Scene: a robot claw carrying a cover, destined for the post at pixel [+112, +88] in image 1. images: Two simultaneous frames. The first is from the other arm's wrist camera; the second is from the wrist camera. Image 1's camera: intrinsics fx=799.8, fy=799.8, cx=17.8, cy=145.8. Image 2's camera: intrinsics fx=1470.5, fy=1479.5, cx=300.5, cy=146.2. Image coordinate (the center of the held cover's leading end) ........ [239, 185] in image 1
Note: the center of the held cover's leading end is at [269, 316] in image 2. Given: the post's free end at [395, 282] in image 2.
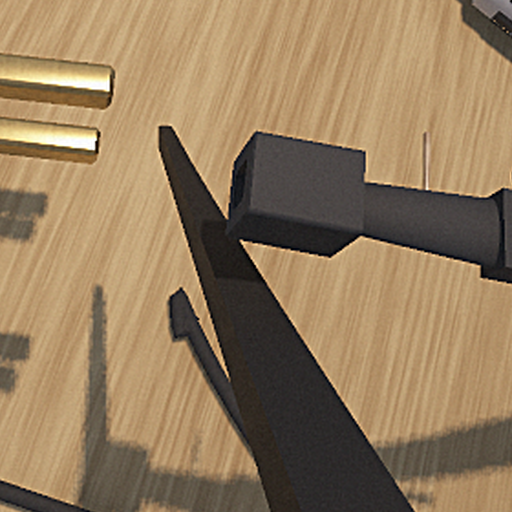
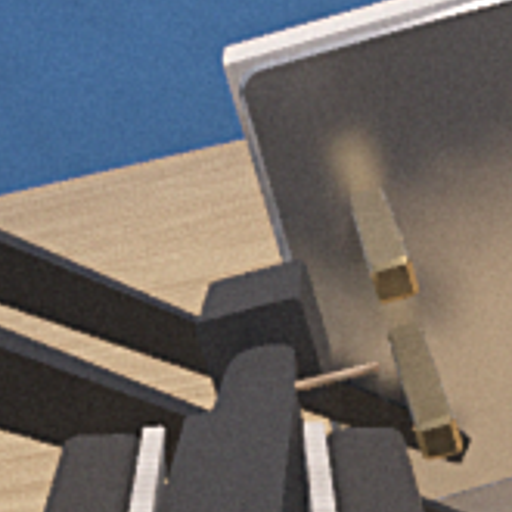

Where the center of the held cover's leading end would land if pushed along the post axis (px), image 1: [108, 170]

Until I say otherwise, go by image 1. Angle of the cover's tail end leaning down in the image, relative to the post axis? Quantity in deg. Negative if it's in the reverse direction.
4
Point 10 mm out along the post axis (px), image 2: [403, 304]
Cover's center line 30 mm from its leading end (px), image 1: [456, 226]

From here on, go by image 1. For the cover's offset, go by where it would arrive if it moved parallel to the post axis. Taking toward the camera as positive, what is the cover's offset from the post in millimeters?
12.4 mm

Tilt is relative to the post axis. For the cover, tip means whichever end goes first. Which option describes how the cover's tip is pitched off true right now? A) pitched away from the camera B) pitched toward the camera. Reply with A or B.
A

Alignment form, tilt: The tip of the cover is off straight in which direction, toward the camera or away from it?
The tip is off straight by 2° away from the camera.
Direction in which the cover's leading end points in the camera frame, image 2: [0.04, -0.22, 0.98]
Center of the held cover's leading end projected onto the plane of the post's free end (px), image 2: [267, 273]

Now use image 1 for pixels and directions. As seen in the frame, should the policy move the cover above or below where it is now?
Above

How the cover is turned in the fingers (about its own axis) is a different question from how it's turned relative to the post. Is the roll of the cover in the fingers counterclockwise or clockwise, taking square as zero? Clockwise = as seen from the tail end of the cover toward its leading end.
Counterclockwise

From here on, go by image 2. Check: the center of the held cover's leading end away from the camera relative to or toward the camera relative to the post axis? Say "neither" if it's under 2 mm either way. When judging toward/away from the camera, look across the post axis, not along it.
Toward

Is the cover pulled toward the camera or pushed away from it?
pulled
